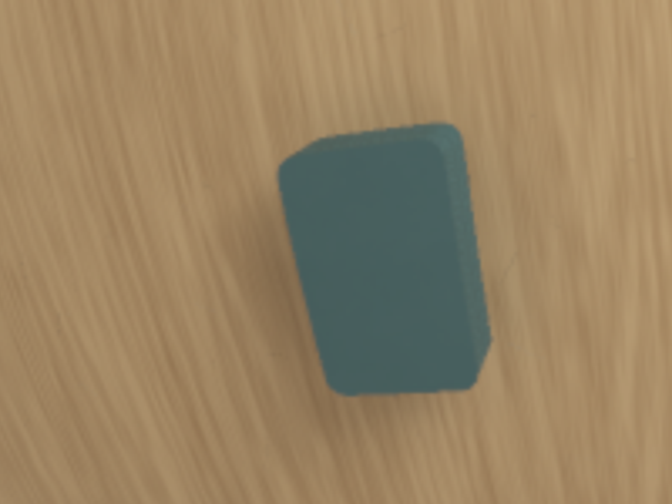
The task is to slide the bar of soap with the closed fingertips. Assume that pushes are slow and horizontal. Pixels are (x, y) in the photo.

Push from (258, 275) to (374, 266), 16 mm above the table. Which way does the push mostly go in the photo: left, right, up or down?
right

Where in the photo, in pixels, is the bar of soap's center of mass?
(389, 263)

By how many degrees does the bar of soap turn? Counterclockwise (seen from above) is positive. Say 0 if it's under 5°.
0
